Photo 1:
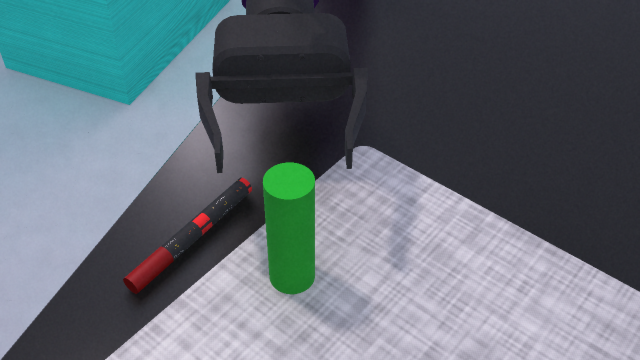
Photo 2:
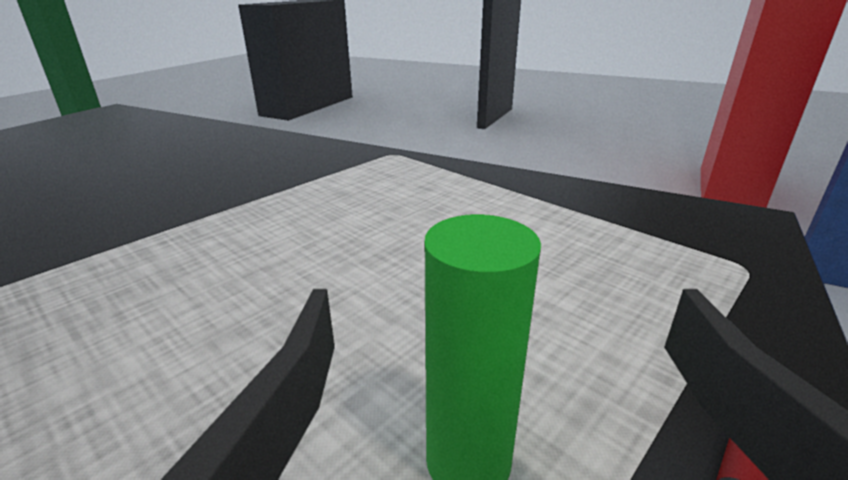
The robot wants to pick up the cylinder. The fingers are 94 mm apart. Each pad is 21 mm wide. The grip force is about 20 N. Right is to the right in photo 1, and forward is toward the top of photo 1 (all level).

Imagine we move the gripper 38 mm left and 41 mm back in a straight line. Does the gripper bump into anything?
Yes
